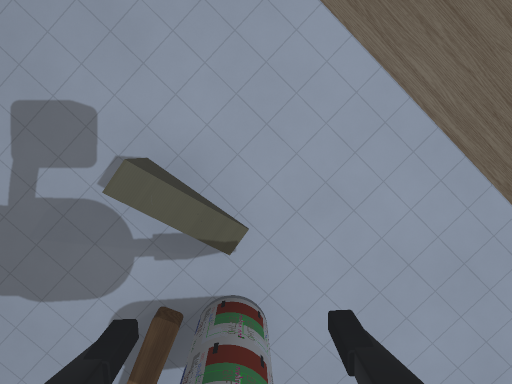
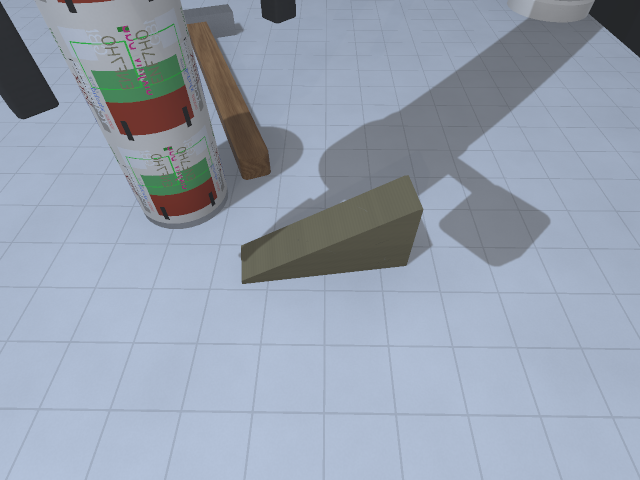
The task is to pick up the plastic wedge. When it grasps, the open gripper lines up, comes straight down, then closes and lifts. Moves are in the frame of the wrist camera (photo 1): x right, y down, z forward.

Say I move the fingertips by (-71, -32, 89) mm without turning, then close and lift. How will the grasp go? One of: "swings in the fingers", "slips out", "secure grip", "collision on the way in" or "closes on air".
collision on the way in
